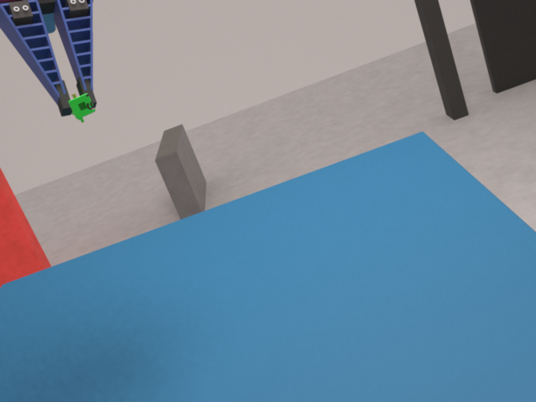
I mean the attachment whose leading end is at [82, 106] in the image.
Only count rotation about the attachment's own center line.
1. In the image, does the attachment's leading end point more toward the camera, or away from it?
toward
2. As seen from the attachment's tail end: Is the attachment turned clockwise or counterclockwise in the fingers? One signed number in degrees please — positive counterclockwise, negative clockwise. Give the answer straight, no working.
-12.3
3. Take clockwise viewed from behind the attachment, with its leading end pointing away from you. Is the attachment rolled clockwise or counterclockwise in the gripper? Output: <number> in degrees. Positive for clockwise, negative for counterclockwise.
12.3
